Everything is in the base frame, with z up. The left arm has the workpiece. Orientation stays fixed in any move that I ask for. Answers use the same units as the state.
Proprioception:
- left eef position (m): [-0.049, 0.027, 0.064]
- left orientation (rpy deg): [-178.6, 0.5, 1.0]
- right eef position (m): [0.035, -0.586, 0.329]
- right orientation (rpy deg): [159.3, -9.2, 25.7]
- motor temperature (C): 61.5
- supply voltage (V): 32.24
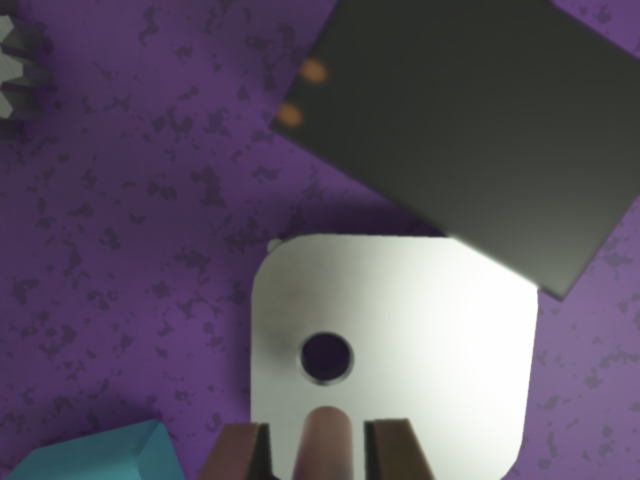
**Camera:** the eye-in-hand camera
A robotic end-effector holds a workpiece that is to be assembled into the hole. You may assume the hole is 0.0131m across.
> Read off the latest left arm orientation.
[-178.6, 0.5, 1.0]
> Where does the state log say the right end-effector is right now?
[0.035, -0.586, 0.329]
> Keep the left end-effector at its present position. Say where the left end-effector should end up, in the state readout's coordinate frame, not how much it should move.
[-0.049, 0.027, 0.064]
